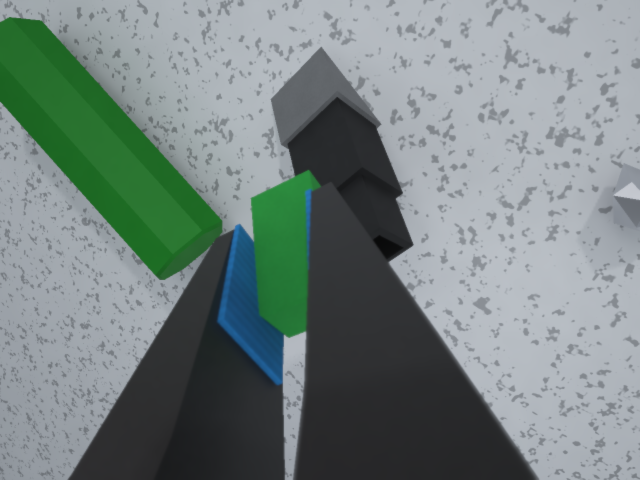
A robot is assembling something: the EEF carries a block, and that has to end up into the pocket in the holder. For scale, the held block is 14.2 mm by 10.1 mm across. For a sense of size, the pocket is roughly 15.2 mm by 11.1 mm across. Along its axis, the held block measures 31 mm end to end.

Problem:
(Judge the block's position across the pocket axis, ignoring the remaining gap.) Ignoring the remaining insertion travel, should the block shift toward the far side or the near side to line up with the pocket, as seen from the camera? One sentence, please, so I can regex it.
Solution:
It should shift toward the far side.
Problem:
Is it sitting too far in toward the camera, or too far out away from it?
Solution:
Too far in toward the camera
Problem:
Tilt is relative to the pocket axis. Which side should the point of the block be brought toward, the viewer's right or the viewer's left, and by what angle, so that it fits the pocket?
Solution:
The viewer's left, 2°
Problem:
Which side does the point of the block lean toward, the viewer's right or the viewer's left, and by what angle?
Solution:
The viewer's right, 2°
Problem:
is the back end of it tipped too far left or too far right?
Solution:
left
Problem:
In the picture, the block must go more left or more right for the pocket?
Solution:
More right
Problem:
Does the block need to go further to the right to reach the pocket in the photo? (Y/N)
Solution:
Y
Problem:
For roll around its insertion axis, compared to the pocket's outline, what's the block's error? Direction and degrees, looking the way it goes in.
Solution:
Clockwise 19°
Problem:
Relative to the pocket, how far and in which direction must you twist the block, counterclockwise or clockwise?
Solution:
Twist it 19° counterclockwise.
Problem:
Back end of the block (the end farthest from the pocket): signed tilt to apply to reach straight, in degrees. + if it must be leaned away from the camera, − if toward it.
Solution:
4°
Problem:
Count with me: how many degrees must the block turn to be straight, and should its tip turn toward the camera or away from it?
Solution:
4 degrees, toward the camera.
